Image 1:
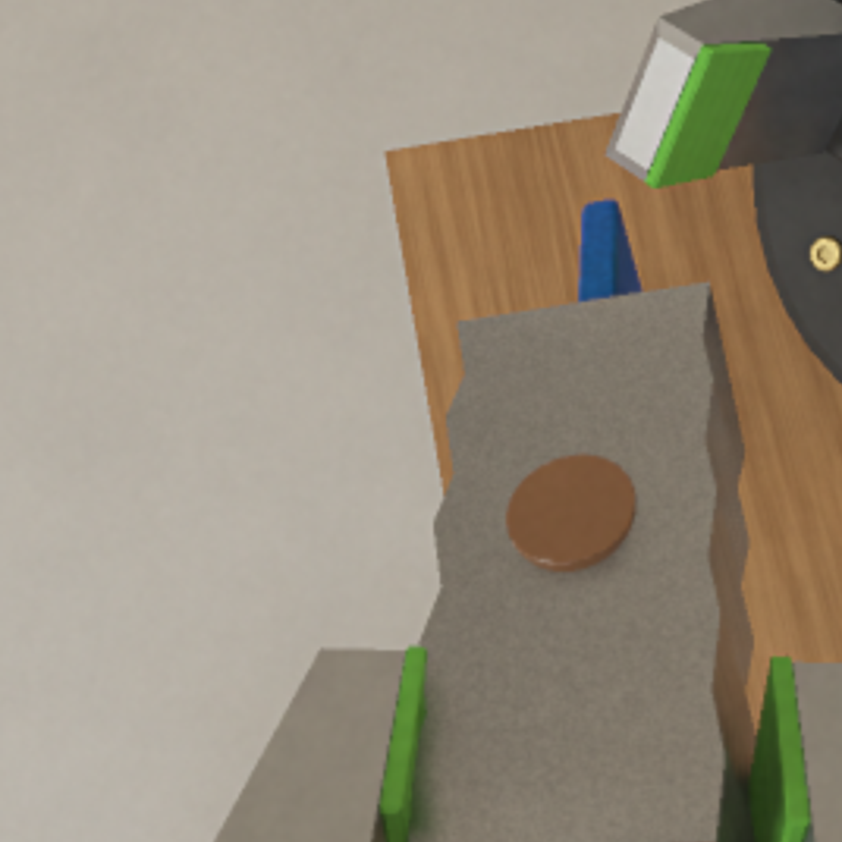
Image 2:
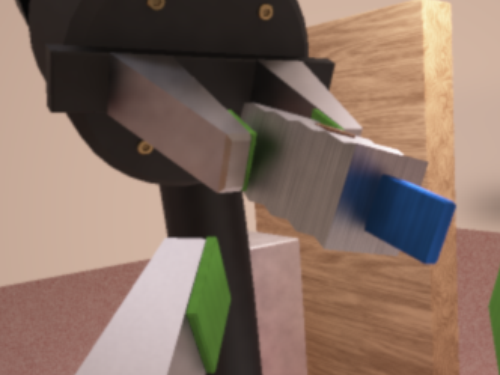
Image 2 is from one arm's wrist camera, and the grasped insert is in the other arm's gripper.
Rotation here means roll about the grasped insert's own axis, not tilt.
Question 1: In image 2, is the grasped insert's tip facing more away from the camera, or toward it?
toward
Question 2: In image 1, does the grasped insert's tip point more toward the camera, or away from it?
away
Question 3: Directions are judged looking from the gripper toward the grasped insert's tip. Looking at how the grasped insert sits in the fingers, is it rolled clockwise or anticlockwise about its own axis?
anticlockwise
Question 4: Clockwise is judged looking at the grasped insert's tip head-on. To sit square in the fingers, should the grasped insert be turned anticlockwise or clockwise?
anticlockwise
